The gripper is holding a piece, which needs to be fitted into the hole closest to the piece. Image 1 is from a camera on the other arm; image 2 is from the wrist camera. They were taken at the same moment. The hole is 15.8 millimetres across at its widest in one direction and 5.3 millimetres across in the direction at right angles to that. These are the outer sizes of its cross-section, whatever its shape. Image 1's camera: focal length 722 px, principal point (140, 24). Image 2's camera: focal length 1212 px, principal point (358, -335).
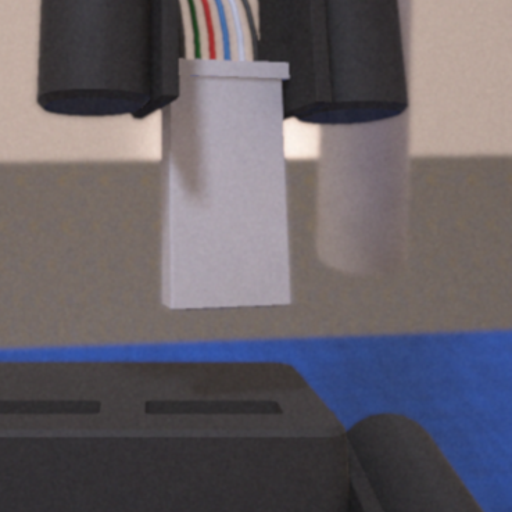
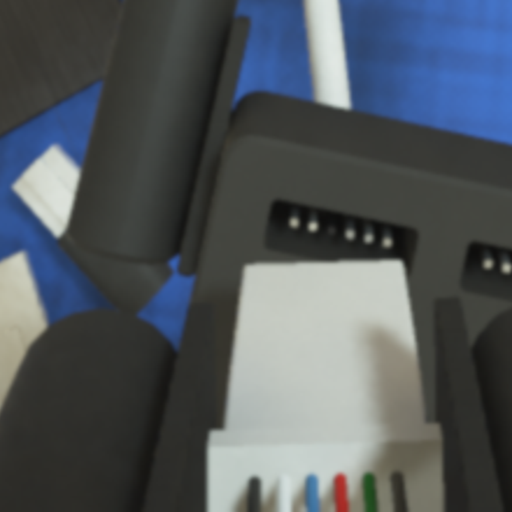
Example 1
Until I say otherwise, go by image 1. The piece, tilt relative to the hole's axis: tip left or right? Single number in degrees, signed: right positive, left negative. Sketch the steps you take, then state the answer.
Tip at (226, 306)
20 mm back along its center line: (222, 137)
If it were straight, that would be at (222, 137)
The difference has a component of 0.0 px left
At about 8.02 px/mm, that's 0.0 / 8.02 = 0.0 mm
Its rear end leans asin(0.0 / 20) = 0° that way
Final answer: 0
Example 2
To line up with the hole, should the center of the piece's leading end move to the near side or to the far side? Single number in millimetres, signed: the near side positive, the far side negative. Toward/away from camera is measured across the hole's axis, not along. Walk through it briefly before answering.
Image 1: tip at (226, 306), hole at (212, 407)
Image 2: tip at (323, 285), hole at (341, 238)
Let g be the gap along the axis, d the offset away from image 1's camera, and s the offset to the right in image 1
s ≈ 1.9 mm
In image 1 it looks 10.7 mm out along the axis: 0.96 g + 0.27 d = 10.7
In image 2 it looks 3.9 mm out along the axis: 0.39 g + 0.86 d - 0.33 s = 3.9
Solving: g = 11.1 mm, d = 0.2 mm
Final answer: 0.2
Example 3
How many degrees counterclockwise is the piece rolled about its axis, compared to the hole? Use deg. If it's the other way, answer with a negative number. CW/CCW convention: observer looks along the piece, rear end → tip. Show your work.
Across its tip, its midline runs from (165, 308) to (284, 303)
Matched to the hole, that would run from (163, 306) to (289, 306)
So it's rolled about 13° counterclockwise
Final answer: 13
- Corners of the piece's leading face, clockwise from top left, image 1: (160, 305), (277, 300), (292, 306), (171, 311)
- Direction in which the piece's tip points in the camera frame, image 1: [0.00, 0.98, -0.22]
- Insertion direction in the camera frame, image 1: [0.00, 0.98, -0.22]
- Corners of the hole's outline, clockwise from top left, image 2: (272, 197), (420, 229), (409, 279), (261, 248)
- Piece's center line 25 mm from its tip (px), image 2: (325, 443)
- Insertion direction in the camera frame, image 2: [-0.03, 0.04, 1.00]
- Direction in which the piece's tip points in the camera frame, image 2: [-0.03, 0.04, 1.00]
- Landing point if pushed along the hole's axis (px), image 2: (323, 235)
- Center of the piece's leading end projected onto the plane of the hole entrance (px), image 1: (228, 406)
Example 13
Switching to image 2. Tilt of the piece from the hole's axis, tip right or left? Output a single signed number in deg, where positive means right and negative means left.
0
